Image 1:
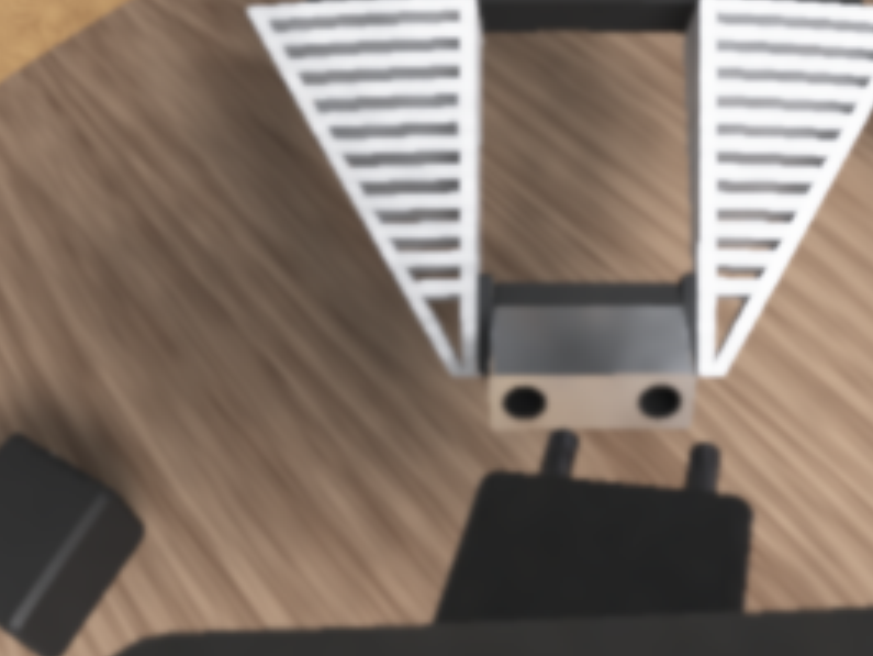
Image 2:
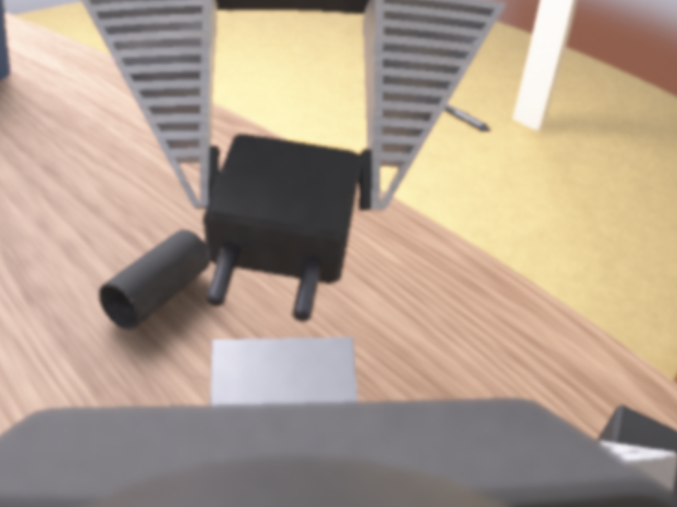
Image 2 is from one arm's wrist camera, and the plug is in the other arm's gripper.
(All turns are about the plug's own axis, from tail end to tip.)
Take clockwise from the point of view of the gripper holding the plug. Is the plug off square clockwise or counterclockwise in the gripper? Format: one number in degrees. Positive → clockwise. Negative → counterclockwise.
-0.1

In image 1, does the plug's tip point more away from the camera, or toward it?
away

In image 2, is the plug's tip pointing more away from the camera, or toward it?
toward
